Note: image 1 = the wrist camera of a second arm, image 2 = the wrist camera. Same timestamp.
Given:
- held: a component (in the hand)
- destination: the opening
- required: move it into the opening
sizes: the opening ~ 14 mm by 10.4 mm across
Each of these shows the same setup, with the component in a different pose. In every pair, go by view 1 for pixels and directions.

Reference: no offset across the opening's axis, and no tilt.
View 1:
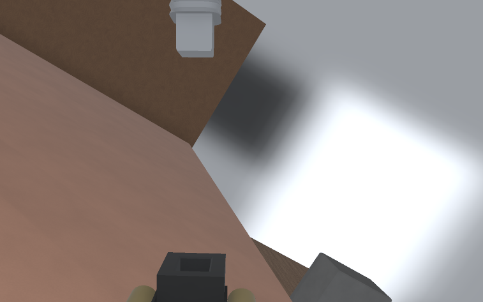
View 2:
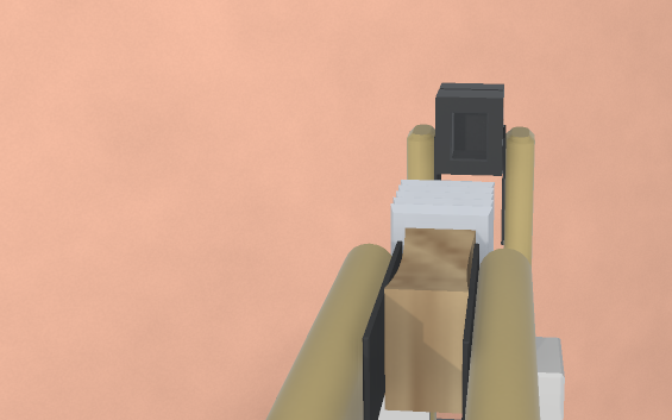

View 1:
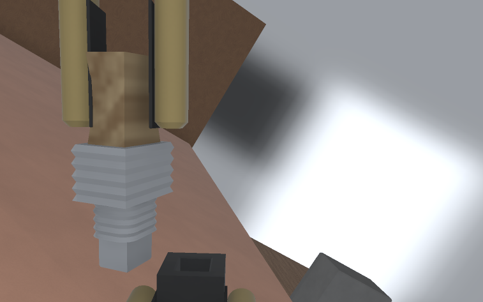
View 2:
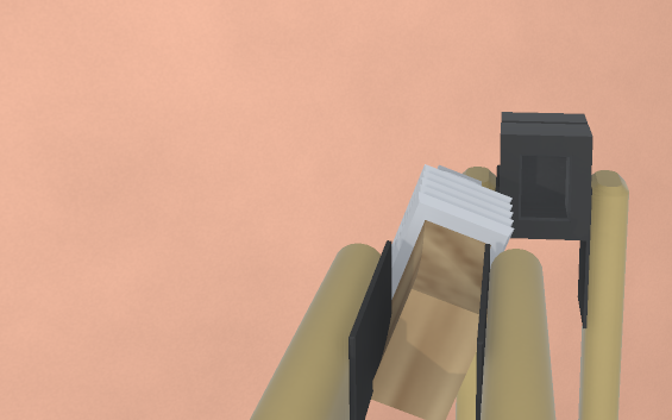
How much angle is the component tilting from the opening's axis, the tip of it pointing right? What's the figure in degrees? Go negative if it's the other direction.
-1
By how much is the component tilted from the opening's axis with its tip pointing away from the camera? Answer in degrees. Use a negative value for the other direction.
+3
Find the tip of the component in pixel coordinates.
(126, 262)
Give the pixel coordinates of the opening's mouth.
(193, 263)
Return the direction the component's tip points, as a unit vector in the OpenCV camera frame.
[-0.04, 0.98, 0.21]
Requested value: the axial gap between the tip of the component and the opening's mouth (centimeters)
0.1 cm

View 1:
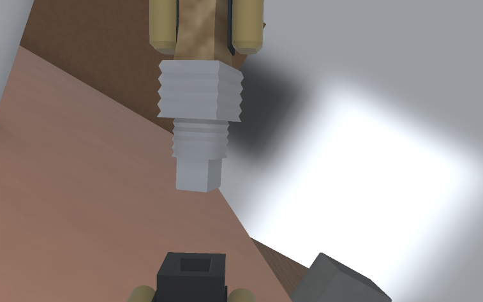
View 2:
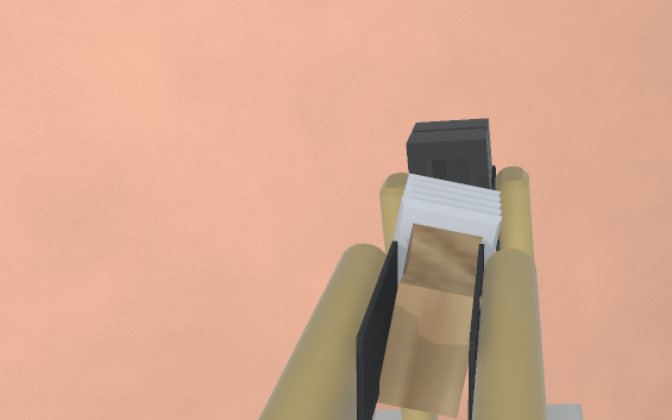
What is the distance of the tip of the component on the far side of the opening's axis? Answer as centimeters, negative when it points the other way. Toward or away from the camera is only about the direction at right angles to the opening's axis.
+0.2
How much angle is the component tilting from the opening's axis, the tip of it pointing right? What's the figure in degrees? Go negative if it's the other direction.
-2
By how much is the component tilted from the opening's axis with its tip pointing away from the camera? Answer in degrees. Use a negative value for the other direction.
0
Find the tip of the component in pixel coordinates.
(198, 188)
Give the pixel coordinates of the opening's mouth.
(193, 263)
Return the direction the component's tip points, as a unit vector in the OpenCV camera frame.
[-0.05, 0.99, 0.14]
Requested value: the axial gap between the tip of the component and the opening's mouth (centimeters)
2.4 cm

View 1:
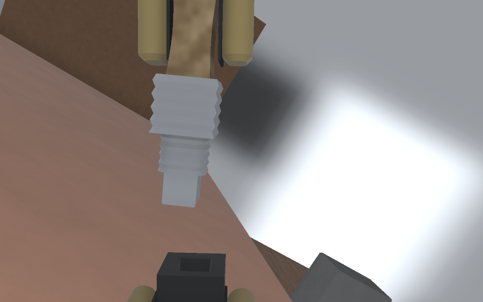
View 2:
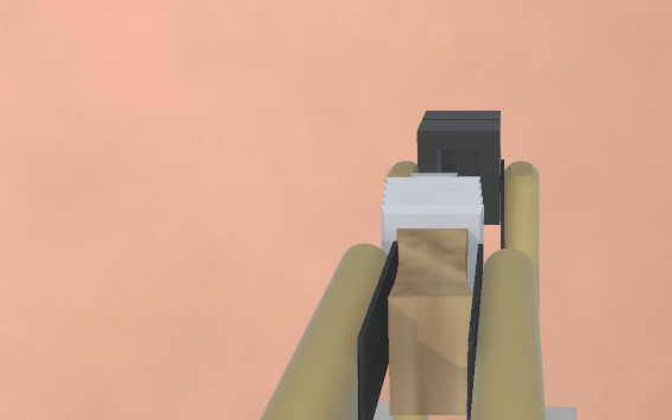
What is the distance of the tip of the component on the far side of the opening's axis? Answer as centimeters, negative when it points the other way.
+0.1
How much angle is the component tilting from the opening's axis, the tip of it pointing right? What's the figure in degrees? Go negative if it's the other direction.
-4
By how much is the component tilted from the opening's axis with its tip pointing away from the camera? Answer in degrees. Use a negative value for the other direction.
+3
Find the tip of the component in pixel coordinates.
(181, 201)
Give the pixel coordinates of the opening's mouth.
(193, 263)
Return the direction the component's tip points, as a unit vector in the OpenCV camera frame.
[-0.10, 0.98, 0.20]
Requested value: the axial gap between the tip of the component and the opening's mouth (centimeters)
2.0 cm
